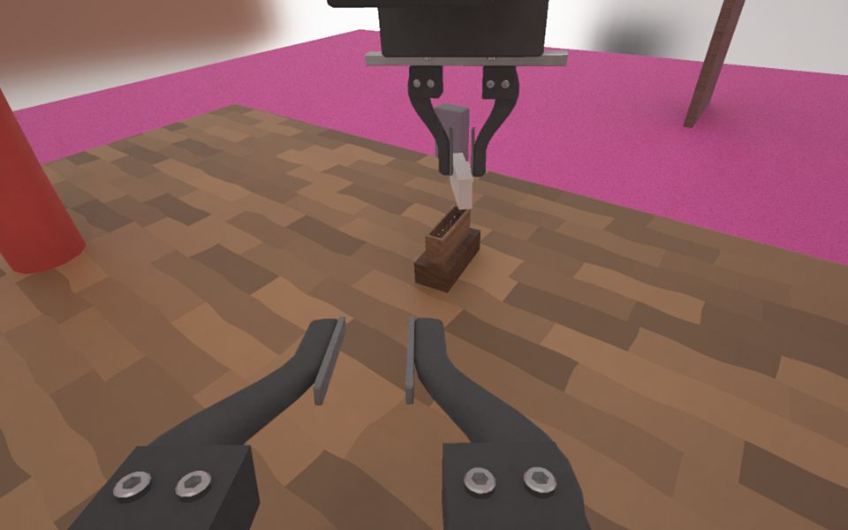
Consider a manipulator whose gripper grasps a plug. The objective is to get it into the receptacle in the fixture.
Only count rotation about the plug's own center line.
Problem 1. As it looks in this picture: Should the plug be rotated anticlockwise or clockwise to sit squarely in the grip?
Clockwise
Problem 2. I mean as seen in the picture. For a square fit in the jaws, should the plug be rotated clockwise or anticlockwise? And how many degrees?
Clockwise, 19°
